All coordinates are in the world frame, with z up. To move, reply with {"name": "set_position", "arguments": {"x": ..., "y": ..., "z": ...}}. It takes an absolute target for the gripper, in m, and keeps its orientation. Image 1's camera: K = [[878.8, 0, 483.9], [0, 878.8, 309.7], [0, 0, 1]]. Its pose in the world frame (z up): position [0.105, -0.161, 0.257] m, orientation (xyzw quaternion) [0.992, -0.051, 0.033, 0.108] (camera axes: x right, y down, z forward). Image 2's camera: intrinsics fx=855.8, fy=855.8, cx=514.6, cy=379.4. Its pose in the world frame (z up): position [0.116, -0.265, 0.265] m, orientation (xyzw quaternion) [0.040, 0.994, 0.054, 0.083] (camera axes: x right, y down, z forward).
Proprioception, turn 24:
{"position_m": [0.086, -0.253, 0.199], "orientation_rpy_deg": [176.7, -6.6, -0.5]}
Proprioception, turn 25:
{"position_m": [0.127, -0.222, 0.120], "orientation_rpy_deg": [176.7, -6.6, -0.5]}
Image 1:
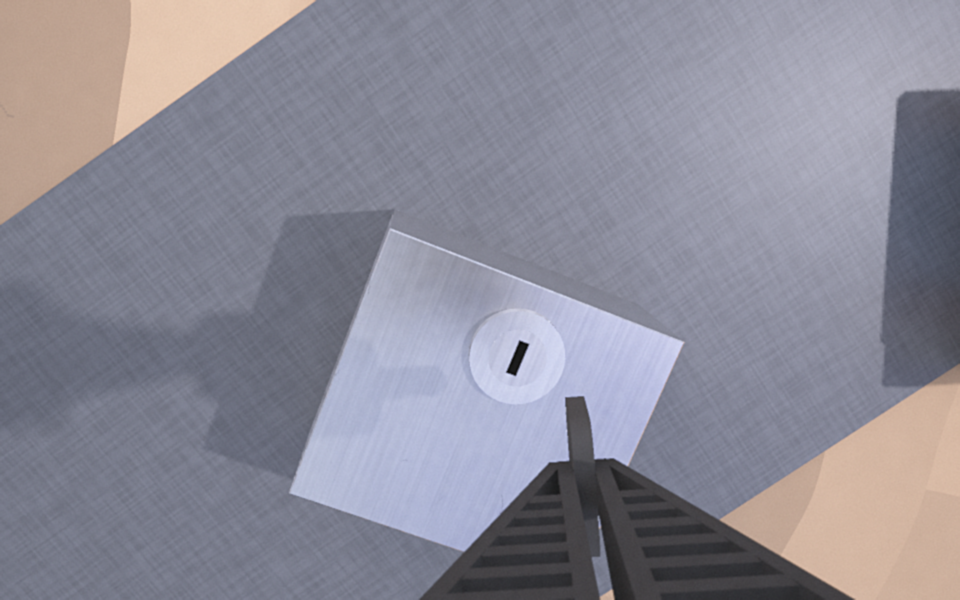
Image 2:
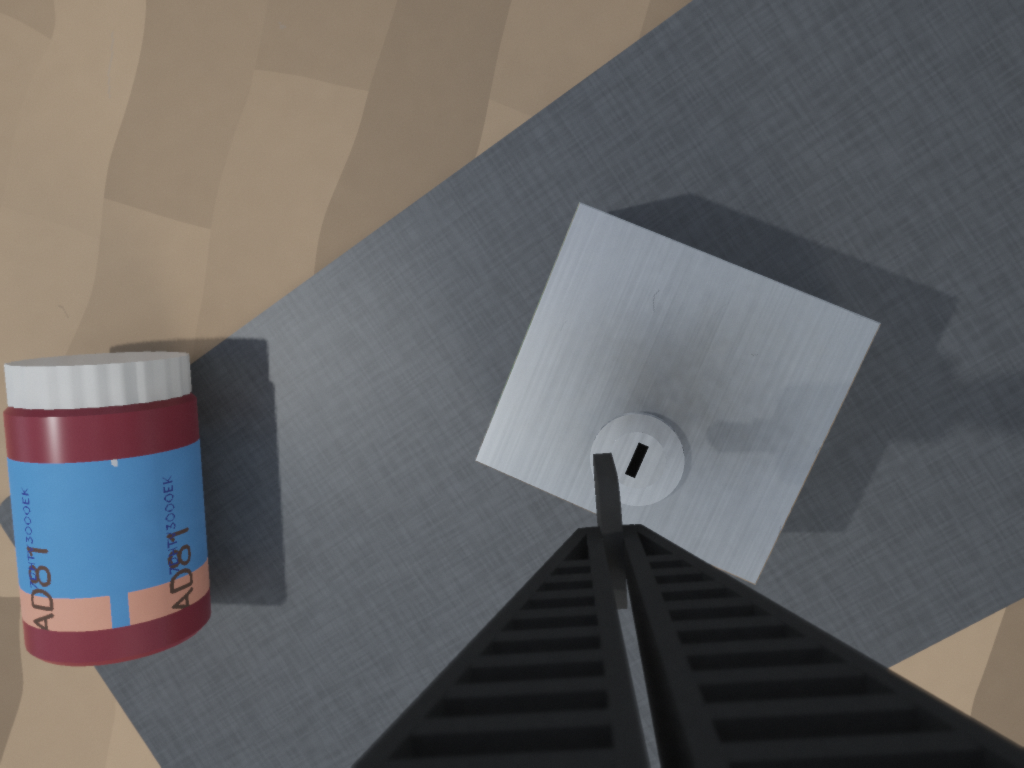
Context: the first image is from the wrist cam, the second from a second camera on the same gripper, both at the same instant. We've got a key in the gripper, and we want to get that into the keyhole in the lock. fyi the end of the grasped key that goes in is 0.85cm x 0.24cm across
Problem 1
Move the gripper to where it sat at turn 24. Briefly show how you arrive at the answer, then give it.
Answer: Now at [0.127, -0.222, 0.120]
Move by [-0.041, -0.031, 0.079]
x: 0.127 - 0.041 = 0.086
y: -0.222 - 0.031 = -0.253
z: 0.120 + 0.079 = 0.199
So: {"name": "set_position", "arguments": {"x": 0.086, "y": -0.253, "z": 0.199}}
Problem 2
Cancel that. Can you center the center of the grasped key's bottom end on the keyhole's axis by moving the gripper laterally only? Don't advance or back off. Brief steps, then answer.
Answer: Now at [0.127, -0.222, 0.120]
Move by [-0.007, 0.004, 0.000]
x: 0.127 - 0.007 = 0.120
y: -0.222 + 0.004 = -0.218
z: 0.120 + 0.000 = 0.120
So: {"name": "set_position", "arguments": {"x": 0.120, "y": -0.218, "z": 0.120}}
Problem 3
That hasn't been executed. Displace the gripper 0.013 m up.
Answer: {"name": "set_position", "arguments": {"x": 0.127, "y": -0.222, "z": 0.133}}
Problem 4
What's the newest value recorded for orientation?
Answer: [176.7, -6.6, -0.5]
